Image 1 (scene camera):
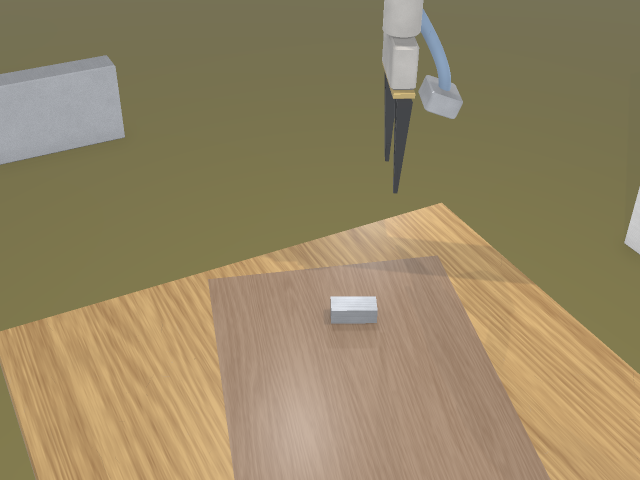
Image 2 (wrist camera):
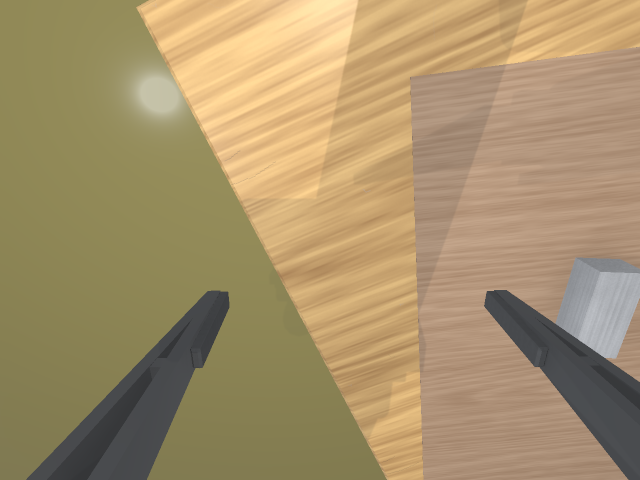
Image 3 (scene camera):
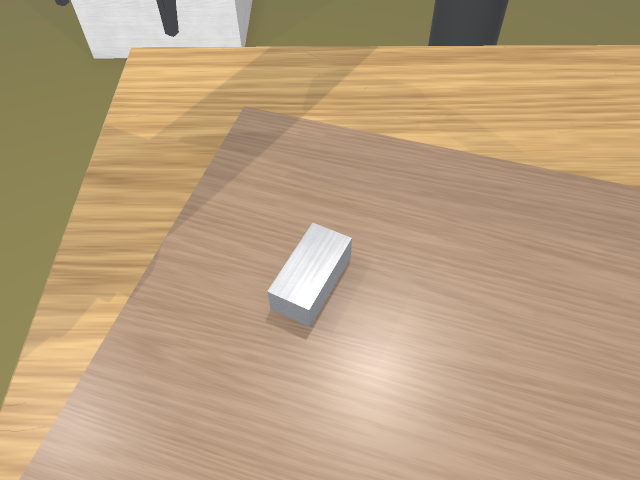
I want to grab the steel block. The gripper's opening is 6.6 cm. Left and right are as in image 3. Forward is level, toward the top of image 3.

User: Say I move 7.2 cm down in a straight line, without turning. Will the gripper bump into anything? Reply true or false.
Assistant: false
